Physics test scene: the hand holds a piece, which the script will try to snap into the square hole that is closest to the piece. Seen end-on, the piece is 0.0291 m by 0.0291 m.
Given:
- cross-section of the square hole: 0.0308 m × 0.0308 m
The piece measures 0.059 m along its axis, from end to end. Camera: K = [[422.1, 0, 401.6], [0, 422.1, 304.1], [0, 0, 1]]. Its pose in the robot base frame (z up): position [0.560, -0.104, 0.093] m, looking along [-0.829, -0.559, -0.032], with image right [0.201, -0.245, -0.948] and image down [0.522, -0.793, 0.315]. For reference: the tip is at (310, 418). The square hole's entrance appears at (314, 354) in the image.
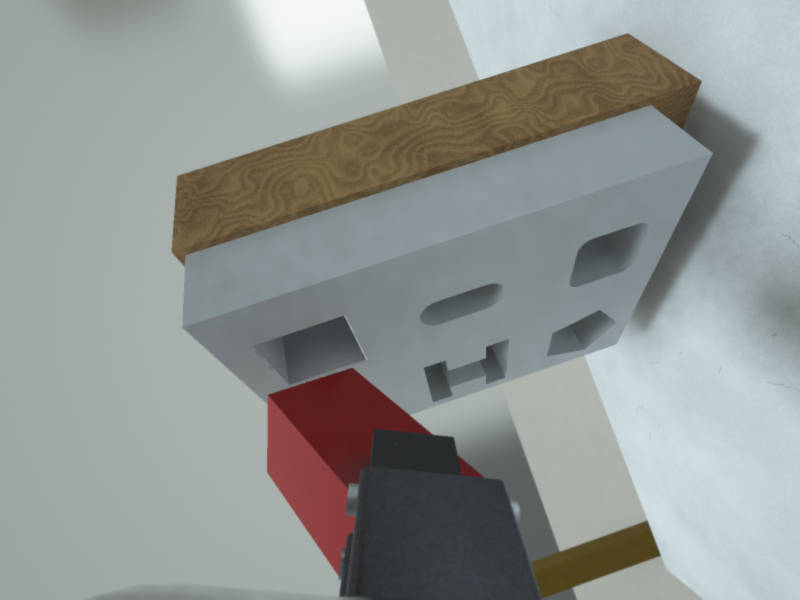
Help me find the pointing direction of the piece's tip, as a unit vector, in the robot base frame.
[-0.87, 0.09, 0.48]

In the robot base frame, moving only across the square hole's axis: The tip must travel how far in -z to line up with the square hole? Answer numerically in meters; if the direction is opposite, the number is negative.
+0.0046

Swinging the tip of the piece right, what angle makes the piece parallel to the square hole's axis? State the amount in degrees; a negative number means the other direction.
+24

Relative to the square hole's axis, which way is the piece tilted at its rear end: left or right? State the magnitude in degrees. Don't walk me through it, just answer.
24° right

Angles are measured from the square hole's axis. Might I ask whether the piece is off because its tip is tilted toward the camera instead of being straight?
No

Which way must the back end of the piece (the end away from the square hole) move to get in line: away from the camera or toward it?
Away from the camera

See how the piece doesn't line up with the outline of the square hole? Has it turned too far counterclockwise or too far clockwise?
clockwise

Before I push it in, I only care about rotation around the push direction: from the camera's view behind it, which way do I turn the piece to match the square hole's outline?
Counterclockwise

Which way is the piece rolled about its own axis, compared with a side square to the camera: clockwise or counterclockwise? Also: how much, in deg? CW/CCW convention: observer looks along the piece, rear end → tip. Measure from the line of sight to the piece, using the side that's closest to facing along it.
33° clockwise

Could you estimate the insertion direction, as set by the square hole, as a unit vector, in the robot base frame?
[-0.94, 0.34, 0.00]

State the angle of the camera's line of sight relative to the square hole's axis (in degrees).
57

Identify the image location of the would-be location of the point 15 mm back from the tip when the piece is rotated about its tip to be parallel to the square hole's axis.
(318, 464)
